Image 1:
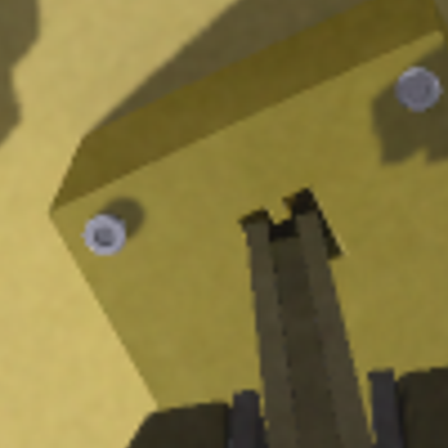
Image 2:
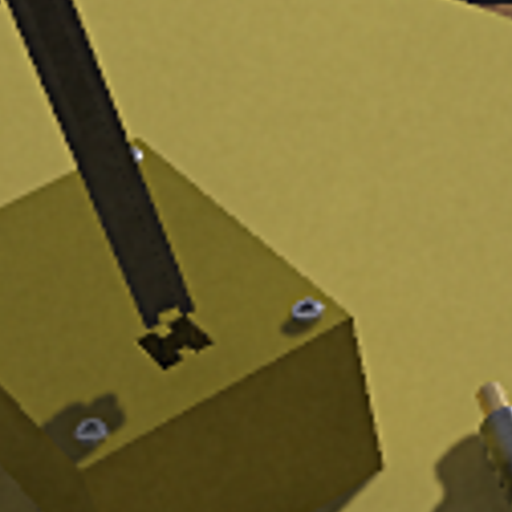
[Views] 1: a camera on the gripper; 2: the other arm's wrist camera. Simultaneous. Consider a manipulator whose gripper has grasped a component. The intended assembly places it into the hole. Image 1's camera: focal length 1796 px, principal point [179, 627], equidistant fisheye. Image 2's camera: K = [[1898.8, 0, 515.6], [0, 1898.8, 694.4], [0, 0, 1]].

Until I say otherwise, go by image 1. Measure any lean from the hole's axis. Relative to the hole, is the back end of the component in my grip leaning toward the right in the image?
Yes
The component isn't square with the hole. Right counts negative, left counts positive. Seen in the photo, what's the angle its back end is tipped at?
-3.7°
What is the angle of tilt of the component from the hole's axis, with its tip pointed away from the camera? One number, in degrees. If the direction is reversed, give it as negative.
2.6
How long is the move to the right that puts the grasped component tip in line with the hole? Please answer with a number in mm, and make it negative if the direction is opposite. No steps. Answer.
0
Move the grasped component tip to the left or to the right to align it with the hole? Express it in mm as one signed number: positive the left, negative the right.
0
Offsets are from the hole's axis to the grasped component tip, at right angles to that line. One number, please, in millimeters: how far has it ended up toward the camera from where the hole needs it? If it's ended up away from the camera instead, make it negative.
+1 mm
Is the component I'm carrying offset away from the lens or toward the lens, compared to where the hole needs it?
It's offset toward the lens.
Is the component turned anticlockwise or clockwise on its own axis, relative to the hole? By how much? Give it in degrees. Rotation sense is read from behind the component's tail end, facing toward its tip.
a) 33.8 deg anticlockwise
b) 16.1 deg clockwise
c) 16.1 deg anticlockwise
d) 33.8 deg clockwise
b
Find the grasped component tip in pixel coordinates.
[287, 251]
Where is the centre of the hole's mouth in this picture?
[291, 236]
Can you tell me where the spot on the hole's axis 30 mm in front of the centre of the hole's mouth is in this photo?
[287, 324]
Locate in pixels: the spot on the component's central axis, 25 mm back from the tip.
[298, 318]
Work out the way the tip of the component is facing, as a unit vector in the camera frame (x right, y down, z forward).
[0.01, -0.48, 0.88]
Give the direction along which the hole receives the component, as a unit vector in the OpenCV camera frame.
[0.07, -0.52, 0.85]
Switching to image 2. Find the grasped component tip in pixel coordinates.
[165, 306]
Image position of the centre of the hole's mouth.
[174, 341]
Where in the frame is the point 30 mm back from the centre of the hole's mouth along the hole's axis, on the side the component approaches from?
[129, 197]
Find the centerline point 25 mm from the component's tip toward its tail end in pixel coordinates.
[116, 189]
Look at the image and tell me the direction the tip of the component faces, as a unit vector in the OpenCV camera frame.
[0.16, 0.58, 0.80]
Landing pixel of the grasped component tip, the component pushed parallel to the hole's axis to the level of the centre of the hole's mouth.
[177, 344]
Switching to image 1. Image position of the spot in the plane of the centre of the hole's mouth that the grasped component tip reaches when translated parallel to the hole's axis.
[288, 229]
